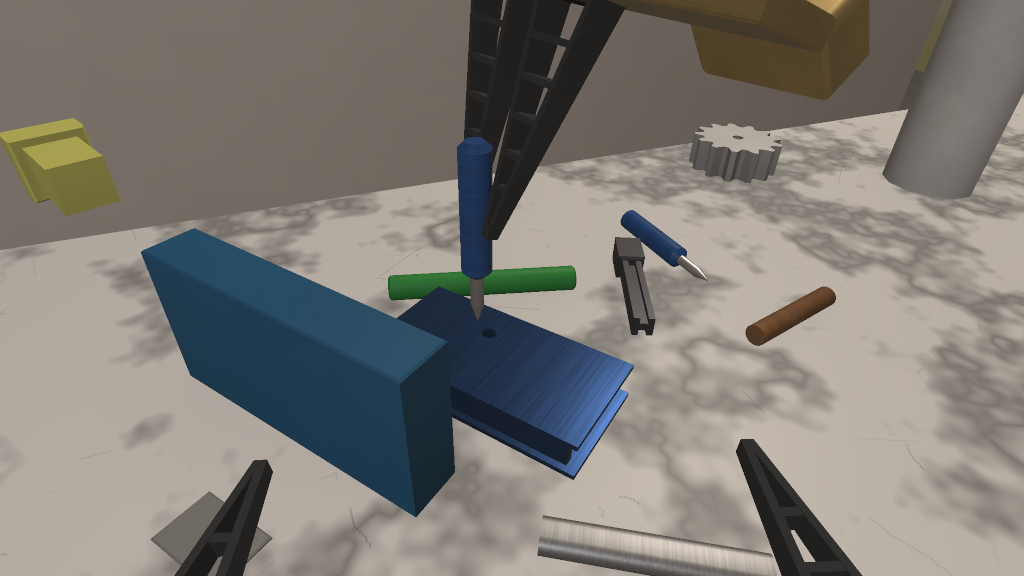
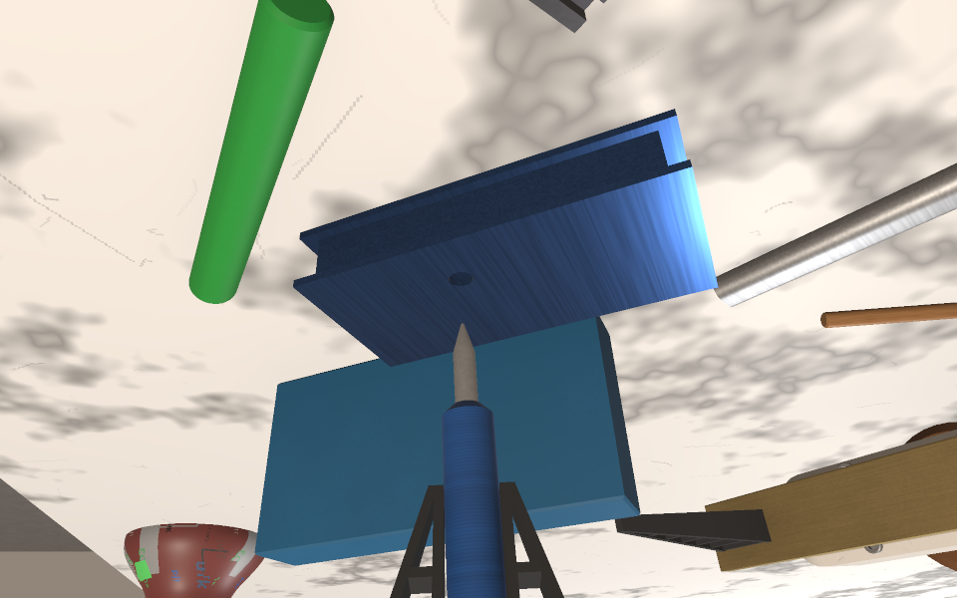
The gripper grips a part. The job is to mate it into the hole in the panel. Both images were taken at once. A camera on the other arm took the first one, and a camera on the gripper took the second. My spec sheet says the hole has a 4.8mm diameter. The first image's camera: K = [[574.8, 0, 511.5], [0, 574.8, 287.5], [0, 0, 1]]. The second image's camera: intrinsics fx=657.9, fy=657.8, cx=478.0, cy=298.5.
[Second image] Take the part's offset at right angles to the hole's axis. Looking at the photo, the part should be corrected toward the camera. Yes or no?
Yes
